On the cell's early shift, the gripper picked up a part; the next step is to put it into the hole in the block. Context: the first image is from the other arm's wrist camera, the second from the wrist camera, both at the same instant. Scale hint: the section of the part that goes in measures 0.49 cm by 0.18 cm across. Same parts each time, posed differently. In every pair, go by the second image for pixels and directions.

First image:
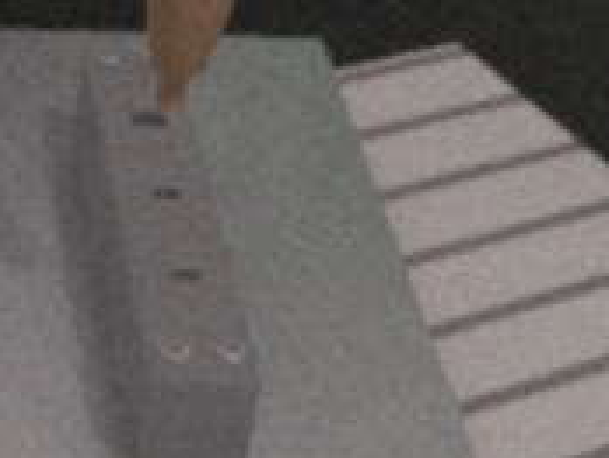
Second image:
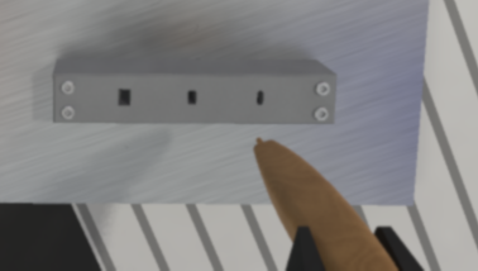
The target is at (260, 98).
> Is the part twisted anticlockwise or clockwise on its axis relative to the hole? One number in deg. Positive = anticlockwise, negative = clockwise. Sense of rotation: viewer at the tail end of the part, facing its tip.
20

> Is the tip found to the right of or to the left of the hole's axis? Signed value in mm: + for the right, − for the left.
-7.4

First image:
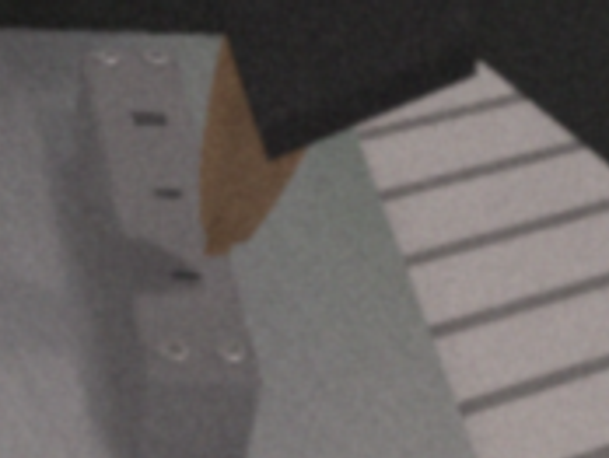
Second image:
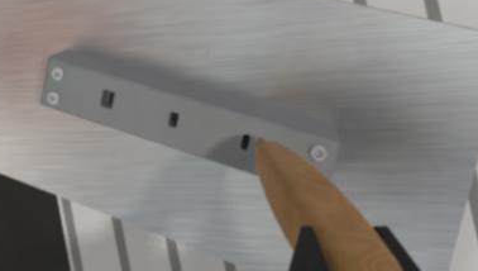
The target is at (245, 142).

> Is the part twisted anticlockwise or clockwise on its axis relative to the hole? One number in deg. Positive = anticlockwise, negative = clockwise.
11

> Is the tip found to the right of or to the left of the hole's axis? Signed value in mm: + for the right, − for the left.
4.5

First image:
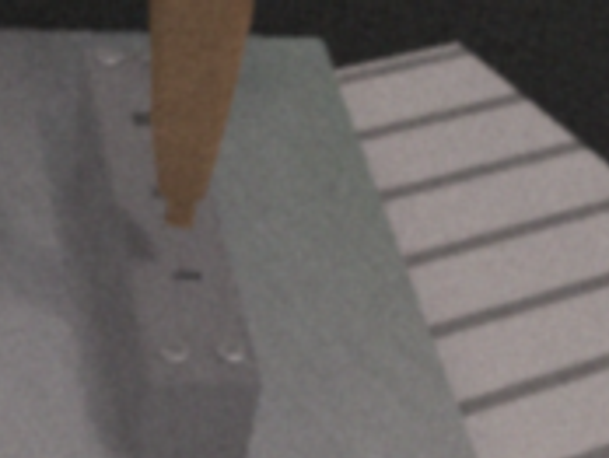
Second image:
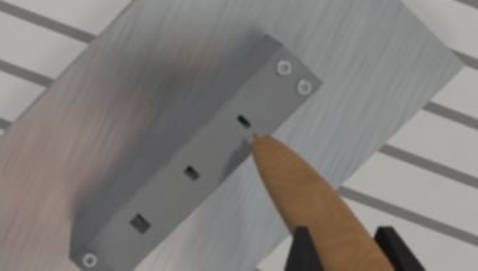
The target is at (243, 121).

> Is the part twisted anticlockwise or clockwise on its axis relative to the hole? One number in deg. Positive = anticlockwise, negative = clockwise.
-17

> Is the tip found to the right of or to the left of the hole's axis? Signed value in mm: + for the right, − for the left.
1.7
